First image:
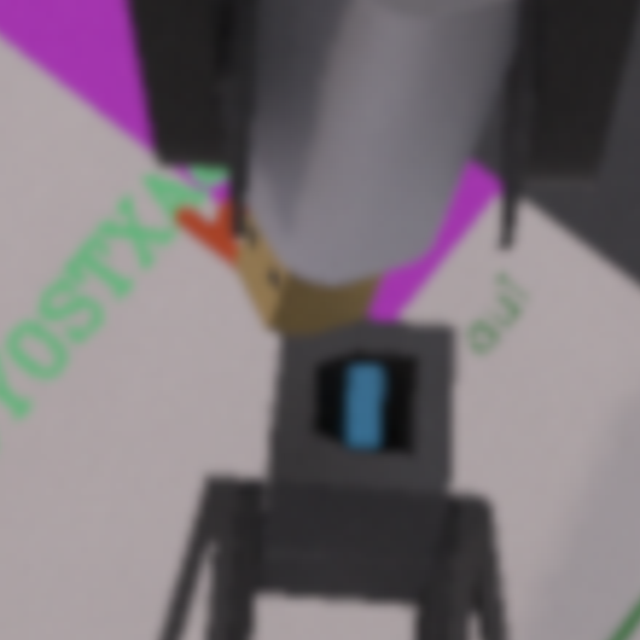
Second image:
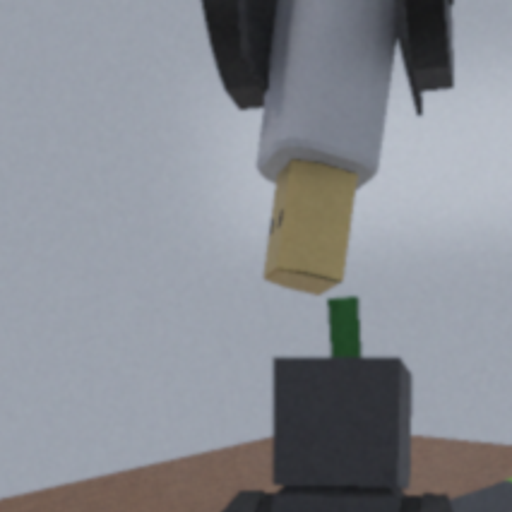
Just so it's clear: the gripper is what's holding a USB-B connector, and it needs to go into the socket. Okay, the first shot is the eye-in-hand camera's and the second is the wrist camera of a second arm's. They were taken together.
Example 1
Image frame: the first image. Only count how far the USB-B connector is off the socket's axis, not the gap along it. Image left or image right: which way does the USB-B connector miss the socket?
Image left
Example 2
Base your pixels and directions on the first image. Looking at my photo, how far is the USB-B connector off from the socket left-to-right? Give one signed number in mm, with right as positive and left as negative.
-6.1 mm
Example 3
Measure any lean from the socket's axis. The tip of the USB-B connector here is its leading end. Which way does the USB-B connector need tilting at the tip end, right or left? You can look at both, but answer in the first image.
Right
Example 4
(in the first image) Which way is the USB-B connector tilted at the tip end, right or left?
Left
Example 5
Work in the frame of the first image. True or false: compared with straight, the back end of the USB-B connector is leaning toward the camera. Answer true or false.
false
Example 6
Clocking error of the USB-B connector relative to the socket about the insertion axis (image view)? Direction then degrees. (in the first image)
CCW 28 deg
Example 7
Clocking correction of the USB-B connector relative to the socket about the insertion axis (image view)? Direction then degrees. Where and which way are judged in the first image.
CW 28 deg
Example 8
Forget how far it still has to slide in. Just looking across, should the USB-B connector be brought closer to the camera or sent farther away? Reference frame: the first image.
closer
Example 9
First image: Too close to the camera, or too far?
Too far.
